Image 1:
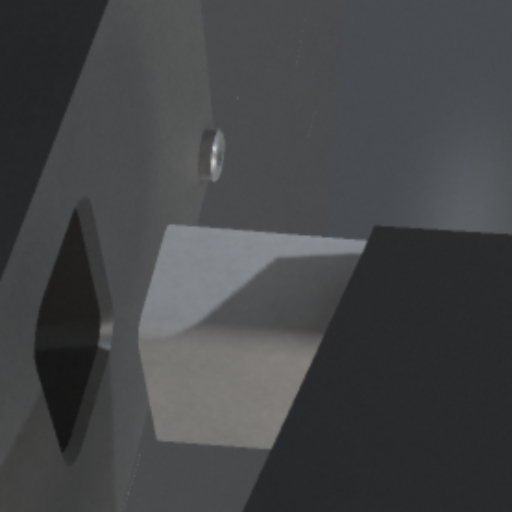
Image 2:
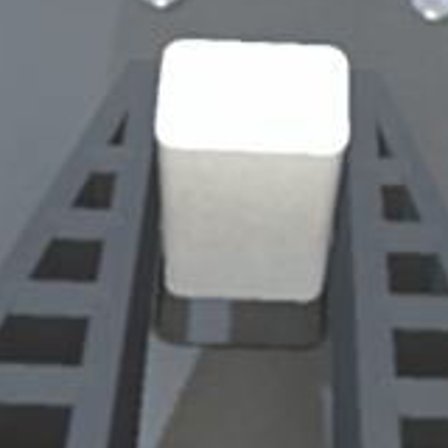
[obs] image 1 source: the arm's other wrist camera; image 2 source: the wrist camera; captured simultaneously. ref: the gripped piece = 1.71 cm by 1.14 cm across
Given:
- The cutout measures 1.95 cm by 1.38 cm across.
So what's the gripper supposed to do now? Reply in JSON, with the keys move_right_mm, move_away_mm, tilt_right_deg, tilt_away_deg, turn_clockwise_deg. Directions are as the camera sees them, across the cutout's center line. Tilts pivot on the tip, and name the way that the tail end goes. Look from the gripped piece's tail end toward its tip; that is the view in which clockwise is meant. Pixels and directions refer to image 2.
{"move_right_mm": -0.2, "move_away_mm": -0.6, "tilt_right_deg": 0, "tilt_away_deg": 0, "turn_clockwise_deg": 0}
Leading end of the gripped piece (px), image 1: (164, 334)
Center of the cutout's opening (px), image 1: (78, 332)
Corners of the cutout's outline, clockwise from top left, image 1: (84, 191), (113, 329), (72, 469), (33, 336)
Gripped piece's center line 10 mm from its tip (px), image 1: (284, 343)
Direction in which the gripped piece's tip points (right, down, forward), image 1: [-1.00, -0.09, -0.04]
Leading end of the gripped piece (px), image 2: (246, 248)
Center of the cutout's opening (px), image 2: (242, 281)
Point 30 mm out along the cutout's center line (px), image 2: (249, 143)
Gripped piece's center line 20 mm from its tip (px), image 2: (250, 155)
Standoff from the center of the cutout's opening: 7 mm
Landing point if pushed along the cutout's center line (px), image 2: (244, 276)
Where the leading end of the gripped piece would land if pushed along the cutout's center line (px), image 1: (80, 327)
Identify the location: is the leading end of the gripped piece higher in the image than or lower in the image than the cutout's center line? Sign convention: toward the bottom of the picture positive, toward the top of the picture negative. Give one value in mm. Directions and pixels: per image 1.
0
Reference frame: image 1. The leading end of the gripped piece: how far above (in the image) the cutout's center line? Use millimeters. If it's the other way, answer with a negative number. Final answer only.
0
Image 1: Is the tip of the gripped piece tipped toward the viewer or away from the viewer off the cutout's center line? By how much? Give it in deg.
0 degrees
